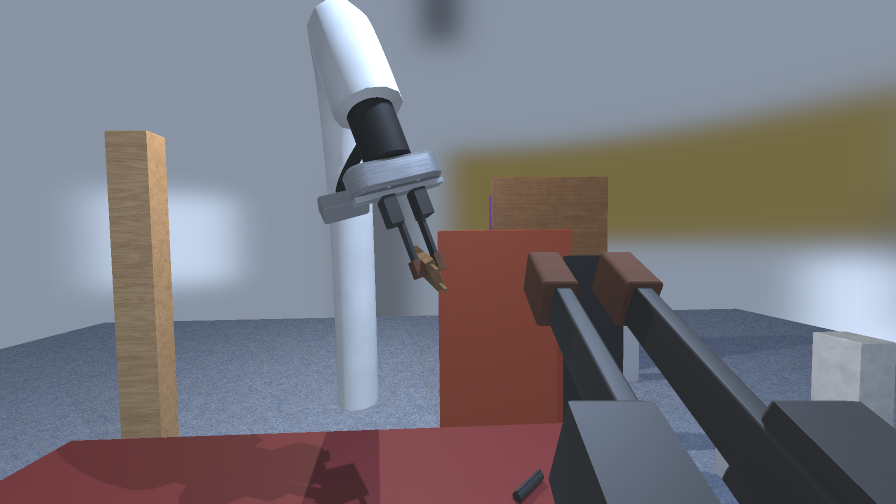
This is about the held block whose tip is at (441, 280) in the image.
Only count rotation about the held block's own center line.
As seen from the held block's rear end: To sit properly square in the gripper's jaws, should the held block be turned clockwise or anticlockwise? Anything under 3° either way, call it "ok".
anticlockwise

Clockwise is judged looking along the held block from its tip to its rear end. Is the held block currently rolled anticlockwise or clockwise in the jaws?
anticlockwise

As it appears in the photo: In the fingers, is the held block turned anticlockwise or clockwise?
anticlockwise
